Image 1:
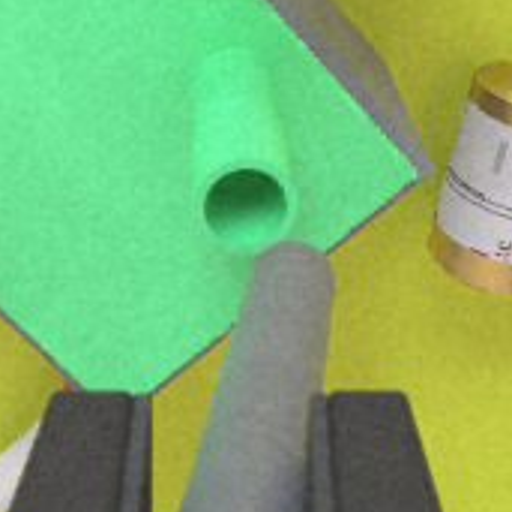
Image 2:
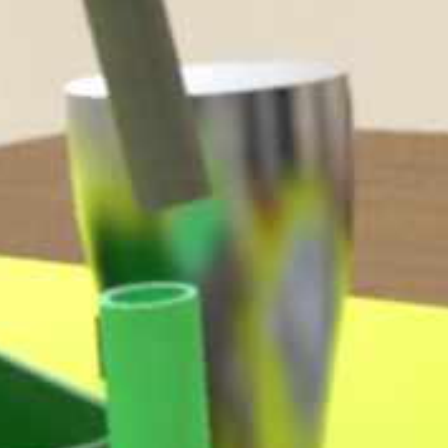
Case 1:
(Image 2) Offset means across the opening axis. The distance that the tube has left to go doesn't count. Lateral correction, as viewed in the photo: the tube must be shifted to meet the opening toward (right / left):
Left
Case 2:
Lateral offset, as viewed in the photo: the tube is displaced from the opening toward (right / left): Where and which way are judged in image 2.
Right
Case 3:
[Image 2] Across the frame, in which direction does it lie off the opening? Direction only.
right
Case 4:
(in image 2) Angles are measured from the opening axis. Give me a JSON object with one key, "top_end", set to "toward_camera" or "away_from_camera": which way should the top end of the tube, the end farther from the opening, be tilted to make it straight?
{"top_end": "toward_camera"}
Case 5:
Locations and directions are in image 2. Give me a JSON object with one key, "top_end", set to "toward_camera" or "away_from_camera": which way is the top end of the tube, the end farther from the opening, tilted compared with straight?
{"top_end": "away_from_camera"}
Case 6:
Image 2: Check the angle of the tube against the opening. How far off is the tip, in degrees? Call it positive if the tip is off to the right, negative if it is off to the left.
+10°
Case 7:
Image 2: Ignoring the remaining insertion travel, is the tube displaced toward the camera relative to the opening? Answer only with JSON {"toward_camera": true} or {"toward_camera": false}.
{"toward_camera": true}
